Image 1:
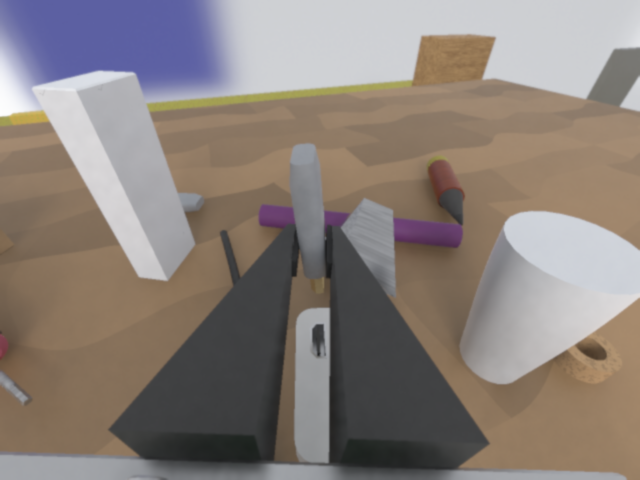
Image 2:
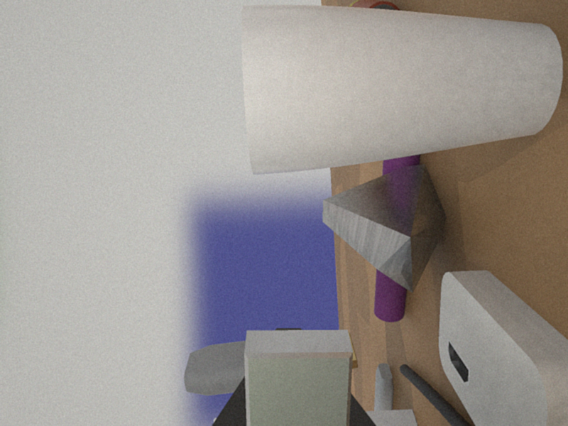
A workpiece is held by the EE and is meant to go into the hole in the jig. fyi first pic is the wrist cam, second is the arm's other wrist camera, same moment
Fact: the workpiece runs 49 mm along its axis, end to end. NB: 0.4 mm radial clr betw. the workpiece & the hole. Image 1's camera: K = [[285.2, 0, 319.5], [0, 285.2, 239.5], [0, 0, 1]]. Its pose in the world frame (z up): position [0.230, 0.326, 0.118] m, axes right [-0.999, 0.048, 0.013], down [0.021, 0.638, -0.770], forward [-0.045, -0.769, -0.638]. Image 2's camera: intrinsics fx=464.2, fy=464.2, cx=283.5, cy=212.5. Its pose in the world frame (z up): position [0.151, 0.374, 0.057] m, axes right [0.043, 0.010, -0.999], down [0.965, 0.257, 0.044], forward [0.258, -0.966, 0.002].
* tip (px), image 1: [317, 279]
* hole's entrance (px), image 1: [318, 339]
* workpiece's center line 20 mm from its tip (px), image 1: [313, 238]
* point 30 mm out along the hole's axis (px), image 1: [319, 292]
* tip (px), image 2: [353, 351]
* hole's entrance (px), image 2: [457, 363]
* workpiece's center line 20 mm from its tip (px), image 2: [286, 359]
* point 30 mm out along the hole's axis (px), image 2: [349, 367]
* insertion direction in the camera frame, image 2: [1.00, -0.04, 0.00]
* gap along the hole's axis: 28 mm
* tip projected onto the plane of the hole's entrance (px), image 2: [447, 347]
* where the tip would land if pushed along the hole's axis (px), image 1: [317, 322]
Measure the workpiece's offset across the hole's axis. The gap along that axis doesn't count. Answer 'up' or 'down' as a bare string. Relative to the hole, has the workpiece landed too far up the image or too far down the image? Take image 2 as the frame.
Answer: up
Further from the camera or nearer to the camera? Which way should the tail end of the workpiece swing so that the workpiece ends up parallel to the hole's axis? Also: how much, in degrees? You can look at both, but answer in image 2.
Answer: 3° nearer
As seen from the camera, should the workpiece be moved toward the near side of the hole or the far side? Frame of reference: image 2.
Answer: near
